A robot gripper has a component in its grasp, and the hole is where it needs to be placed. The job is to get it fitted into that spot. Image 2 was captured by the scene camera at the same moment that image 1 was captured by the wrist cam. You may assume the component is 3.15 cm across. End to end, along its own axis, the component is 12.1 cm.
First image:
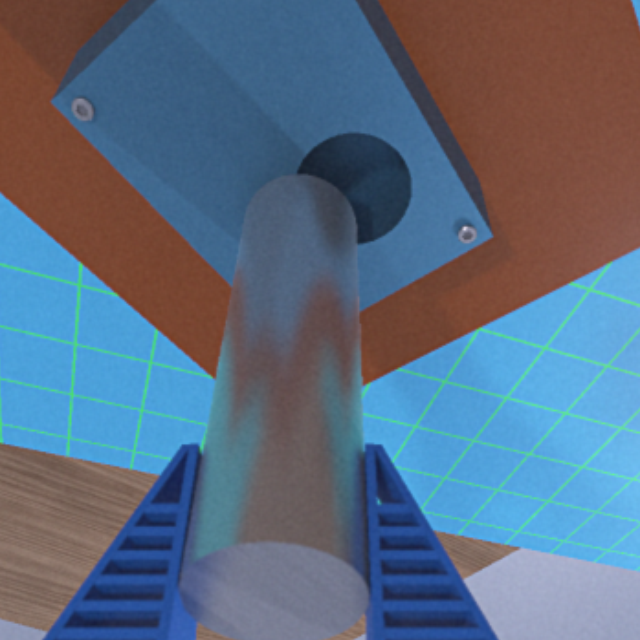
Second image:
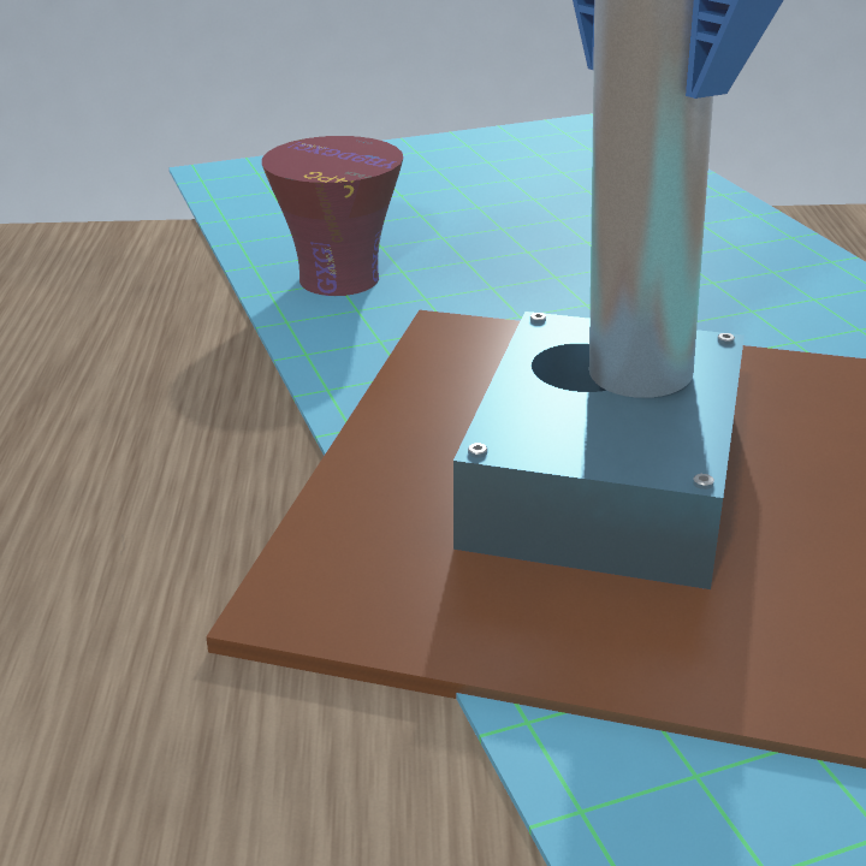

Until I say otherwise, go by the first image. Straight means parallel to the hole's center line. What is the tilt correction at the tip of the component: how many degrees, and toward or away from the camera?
3.8° toward the camera
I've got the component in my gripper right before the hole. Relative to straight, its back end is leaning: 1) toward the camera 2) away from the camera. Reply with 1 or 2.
1
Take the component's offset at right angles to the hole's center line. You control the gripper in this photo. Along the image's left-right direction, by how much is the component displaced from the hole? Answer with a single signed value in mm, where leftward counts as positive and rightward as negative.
+14.3 mm
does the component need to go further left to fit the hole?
no
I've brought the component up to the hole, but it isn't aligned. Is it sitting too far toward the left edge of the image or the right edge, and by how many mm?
The left edge, 14.3 mm
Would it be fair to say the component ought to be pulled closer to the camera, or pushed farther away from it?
pulled
